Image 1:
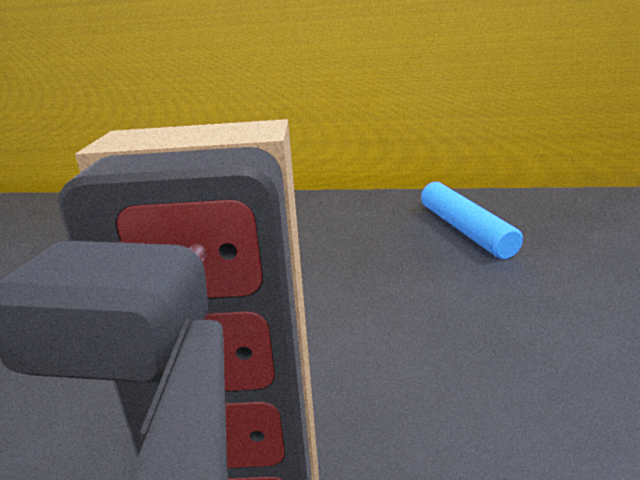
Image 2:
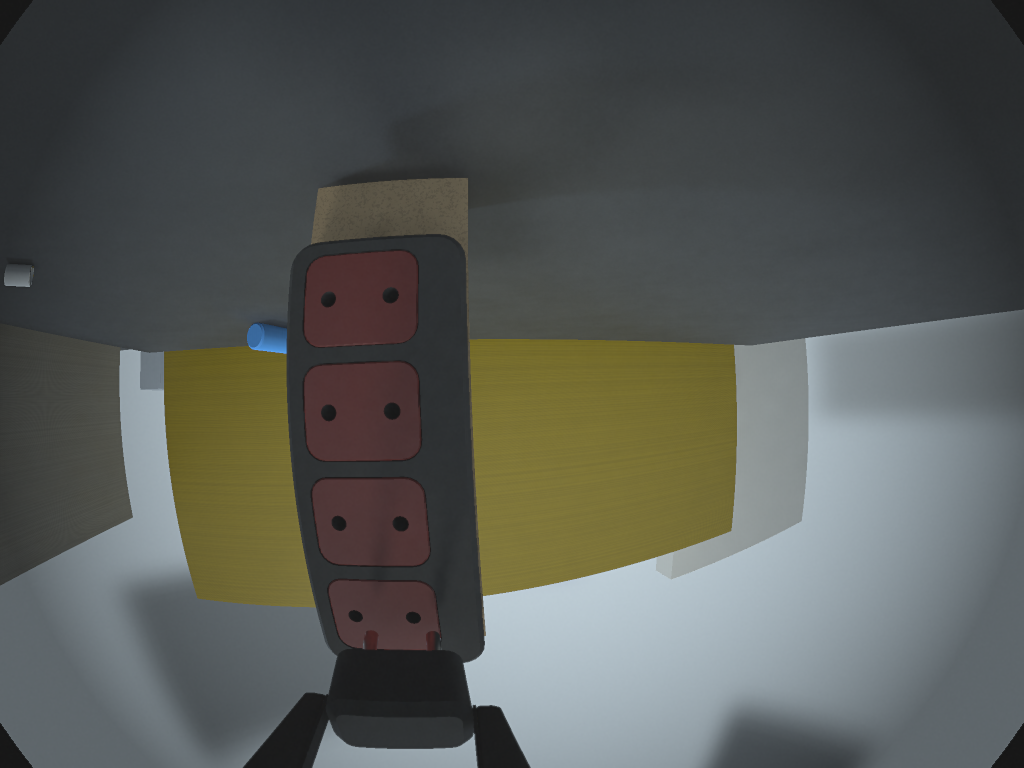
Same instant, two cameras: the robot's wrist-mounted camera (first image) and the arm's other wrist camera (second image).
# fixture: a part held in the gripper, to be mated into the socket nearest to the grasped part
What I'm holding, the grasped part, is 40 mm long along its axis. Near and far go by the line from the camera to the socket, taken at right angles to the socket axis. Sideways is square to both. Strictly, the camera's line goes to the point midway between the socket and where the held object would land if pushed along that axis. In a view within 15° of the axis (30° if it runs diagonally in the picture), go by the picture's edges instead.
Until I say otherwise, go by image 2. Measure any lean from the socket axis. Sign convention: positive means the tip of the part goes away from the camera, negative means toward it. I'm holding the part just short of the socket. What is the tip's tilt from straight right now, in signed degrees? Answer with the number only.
-2
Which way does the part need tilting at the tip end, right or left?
Right
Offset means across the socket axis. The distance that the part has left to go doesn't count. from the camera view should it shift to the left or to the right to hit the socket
to the left
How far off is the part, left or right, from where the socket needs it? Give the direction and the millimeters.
6.9 mm right
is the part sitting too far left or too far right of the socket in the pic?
too far right
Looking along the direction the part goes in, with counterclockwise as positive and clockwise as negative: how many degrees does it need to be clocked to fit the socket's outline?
4°
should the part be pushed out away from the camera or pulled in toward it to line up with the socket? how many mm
pulled in toward the camera, 1.5 mm
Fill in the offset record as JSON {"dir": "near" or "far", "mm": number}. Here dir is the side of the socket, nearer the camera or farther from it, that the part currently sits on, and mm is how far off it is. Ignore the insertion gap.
{"dir": "far", "mm": 1.5}
